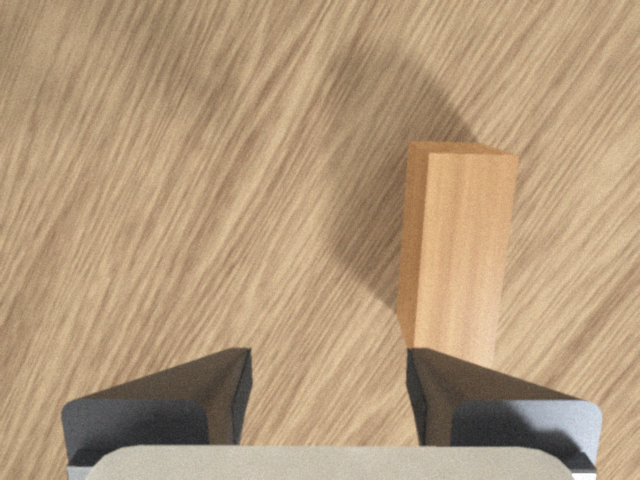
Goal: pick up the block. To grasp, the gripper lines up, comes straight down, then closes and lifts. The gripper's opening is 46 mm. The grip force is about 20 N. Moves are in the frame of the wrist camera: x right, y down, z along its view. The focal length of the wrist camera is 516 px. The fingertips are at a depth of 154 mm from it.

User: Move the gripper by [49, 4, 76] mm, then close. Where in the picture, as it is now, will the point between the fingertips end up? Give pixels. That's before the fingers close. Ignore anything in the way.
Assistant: [436, 334]

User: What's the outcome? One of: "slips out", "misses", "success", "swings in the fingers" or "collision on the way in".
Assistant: success

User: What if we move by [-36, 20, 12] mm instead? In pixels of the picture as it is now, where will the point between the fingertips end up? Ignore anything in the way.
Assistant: [217, 419]

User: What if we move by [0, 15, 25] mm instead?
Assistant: [327, 392]

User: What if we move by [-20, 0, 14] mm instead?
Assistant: [266, 355]

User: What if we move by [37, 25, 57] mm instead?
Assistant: [416, 393]

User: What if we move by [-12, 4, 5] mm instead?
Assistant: [290, 373]

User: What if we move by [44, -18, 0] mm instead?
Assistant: [474, 305]

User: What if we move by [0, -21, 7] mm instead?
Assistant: [328, 292]
